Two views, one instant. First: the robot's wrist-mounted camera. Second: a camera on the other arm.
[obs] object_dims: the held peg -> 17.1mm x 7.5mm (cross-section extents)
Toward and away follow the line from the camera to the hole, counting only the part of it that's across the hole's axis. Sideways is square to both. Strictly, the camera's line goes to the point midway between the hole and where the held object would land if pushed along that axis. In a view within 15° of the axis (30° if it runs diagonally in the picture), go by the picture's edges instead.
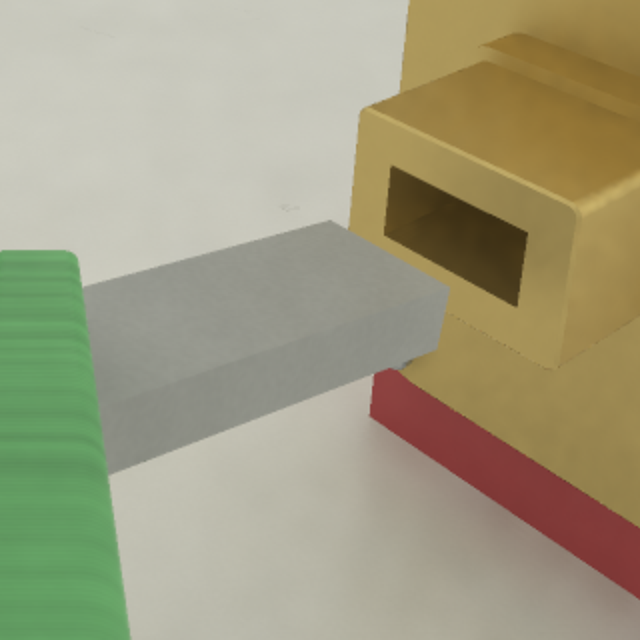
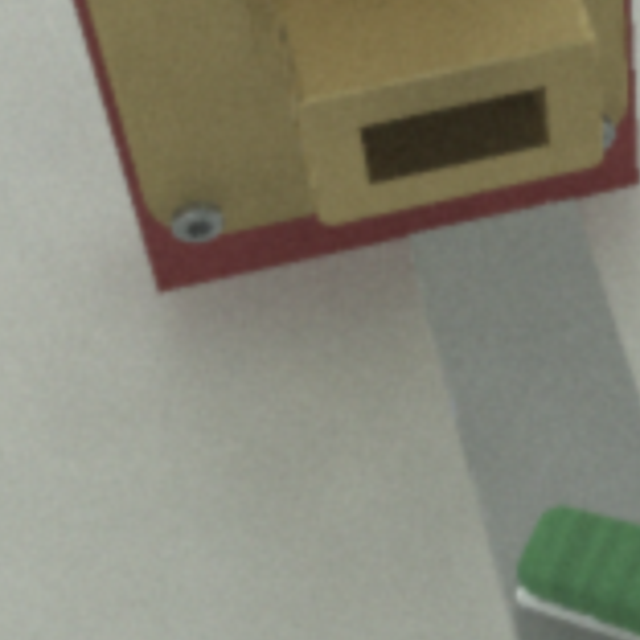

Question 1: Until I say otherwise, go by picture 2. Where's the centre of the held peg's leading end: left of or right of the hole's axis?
right
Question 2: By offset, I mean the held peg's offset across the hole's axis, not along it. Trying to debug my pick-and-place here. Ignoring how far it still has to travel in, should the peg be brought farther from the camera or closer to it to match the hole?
Closer
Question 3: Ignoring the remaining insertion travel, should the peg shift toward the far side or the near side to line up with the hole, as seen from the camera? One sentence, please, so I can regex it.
It should shift toward the near side.
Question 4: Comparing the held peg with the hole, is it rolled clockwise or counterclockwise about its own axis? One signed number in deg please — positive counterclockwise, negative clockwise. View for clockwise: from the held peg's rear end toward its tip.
0
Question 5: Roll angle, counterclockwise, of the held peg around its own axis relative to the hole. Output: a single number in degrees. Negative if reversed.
0
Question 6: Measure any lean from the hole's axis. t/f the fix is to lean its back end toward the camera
false
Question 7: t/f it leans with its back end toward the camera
true
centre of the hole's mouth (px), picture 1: (451, 233)
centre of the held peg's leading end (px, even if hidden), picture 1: (386, 281)
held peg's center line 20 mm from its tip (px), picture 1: (262, 321)
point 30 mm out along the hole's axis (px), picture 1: (273, 323)
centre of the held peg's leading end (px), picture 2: (493, 236)
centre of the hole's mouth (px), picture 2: (456, 136)
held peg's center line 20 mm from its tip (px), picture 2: (536, 380)
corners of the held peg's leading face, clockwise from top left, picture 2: (415, 233), (566, 200), (570, 240), (422, 273)
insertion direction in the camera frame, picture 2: [-0.27, -0.81, 0.52]
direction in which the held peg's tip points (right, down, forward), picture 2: [-0.26, -0.73, 0.63]
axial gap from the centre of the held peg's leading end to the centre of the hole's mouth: 13 mm
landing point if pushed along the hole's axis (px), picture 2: (465, 140)
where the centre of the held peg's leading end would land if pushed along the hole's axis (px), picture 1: (457, 244)
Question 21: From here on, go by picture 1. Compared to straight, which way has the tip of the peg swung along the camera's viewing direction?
Away from the camera
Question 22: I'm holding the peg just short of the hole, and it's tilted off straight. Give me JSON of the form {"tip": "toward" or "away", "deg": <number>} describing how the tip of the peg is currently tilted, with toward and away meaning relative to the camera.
{"tip": "away", "deg": 5}
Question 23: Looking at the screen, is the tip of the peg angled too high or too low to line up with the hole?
Too low
